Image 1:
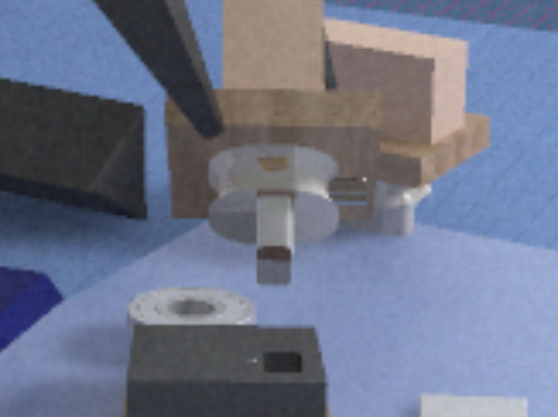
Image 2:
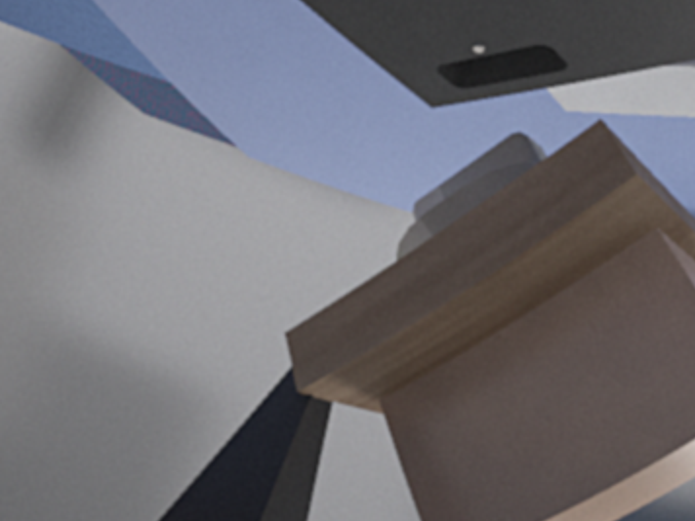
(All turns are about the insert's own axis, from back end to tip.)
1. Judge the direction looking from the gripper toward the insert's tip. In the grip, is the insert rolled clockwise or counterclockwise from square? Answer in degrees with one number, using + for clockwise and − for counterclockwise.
-30

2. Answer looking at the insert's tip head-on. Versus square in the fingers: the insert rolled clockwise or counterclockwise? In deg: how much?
Clockwise, 30°

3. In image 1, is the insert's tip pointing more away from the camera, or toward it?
Toward
